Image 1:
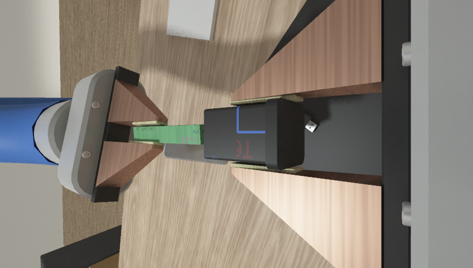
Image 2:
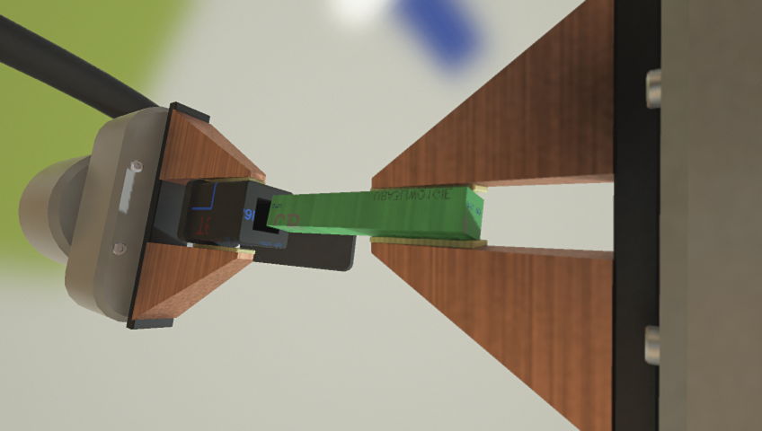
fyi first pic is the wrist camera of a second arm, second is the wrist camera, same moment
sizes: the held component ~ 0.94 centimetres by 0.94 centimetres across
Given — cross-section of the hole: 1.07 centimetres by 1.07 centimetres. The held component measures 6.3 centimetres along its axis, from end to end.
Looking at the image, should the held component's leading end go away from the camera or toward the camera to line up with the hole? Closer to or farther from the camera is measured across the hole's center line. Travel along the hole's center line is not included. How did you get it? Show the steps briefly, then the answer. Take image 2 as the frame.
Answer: Tip at (281, 214), hole at (268, 216)
Gap along the axis ≈ 11.7 mm
Pushed straight in, it lands at (257, 213)
Its miss has a component of 10.6 px toward the camera
Scale that way ≈ 2.47 px/mm
Offset = 10.6 / 2.47 = 4.3 mm
Answer: away
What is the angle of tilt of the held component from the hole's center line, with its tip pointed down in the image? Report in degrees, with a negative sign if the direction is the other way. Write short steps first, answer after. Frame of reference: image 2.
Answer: Tip at (281, 214)
50 mm back along its center line: (421, 214)
If it were straight, that would be at (425, 216)
The difference has a component of 1.6 px up in the image
At about 4.28 px/mm, that's 1.6 / 4.28 = 0.4 mm
Its back end leans asin(0.4 / 50) = 0° that way
Answer: 0
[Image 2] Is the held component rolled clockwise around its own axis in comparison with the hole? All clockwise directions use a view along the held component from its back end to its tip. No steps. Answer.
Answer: yes
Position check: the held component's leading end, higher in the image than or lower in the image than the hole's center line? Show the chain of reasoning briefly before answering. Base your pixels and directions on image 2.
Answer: Tip at (281, 214), hole at (268, 216)
Gap along the axis ≈ 11.7 mm
Pushed straight in, it lands at (257, 213)
Its miss has a component of 2.1 px up in the image
Scale that way ≈ 3.0 px/mm
Offset = 2.1 / 3.0 = 0.7 mm
Answer: higher
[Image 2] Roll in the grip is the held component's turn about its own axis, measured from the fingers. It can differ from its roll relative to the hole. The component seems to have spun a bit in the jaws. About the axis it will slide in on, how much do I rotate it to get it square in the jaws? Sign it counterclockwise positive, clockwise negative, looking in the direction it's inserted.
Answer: 14°
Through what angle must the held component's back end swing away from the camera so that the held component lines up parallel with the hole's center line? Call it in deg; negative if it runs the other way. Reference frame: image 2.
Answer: 2
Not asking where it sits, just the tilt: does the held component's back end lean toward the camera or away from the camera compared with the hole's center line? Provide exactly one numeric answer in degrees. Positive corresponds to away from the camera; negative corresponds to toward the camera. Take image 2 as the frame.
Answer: -2
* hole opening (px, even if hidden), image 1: (219, 133)
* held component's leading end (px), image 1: (207, 134)
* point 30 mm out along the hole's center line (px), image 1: (175, 133)
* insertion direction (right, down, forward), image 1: [0.80, 0.00, -0.60]
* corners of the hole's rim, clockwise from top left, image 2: (257, 197), (282, 203), (278, 233), (252, 229)
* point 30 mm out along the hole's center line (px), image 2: (335, 217)
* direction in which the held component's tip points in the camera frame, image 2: [-0.80, 0.00, 0.60]
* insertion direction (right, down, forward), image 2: [-0.83, -0.01, 0.56]
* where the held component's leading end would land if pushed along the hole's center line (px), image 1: (225, 134)
